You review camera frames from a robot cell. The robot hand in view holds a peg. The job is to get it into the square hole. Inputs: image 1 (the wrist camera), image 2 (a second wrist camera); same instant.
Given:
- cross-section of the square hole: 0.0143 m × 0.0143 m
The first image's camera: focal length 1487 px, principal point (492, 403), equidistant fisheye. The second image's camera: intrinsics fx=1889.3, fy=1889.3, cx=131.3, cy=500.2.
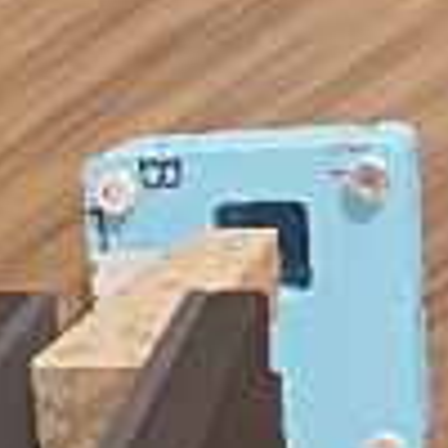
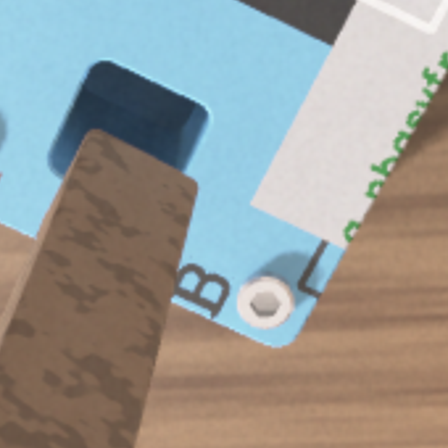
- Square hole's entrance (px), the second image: (129, 140)
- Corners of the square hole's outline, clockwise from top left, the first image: (212, 205), (305, 200), (311, 294), (219, 298)
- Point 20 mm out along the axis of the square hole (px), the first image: (239, 274)
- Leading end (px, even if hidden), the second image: (120, 202)
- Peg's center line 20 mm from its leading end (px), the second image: (93, 284)
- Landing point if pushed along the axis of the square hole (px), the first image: (255, 250)
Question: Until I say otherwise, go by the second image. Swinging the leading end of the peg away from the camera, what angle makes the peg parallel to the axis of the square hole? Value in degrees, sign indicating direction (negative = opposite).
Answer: 1
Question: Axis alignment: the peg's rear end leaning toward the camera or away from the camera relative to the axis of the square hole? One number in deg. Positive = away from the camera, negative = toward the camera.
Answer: 1
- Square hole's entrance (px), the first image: (261, 249)
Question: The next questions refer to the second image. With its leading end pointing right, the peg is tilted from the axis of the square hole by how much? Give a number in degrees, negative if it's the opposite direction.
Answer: 1
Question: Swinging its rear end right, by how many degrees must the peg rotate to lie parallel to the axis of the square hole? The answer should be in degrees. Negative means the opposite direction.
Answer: 1
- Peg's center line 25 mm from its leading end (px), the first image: (203, 307)
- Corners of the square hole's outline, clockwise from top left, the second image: (96, 54), (215, 112), (160, 222), (44, 167)
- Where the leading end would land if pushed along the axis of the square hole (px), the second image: (137, 142)
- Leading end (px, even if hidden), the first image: (235, 272)
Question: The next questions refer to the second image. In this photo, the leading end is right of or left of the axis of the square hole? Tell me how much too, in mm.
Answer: Right, 1.0 mm
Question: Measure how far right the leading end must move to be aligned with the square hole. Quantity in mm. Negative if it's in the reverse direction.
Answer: -1.0
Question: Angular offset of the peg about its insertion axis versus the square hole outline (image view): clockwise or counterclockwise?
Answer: clockwise
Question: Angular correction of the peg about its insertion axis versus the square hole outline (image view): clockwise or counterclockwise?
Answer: counterclockwise
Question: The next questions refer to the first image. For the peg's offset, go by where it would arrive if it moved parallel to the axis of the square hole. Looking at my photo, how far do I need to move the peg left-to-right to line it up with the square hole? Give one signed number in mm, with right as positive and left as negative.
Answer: +0.9 mm
